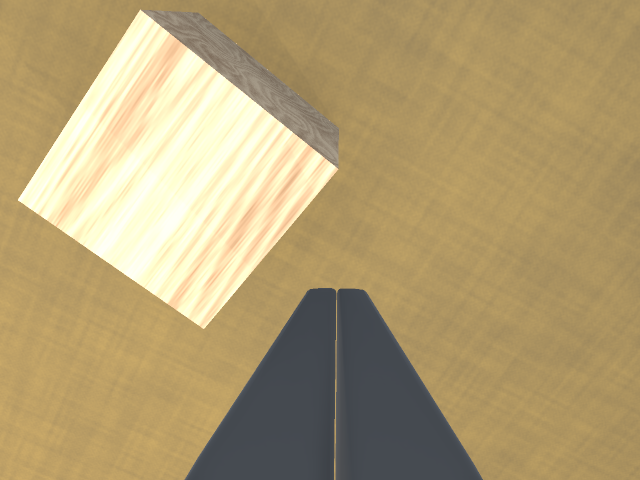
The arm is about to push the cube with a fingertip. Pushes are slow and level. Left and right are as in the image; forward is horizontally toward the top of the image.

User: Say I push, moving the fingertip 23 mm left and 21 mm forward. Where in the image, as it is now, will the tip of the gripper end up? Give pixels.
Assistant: (225, 207)

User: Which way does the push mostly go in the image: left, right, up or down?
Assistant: left

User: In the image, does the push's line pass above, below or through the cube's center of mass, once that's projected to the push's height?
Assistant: Through it

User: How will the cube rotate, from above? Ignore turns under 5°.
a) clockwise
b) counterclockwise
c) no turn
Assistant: c
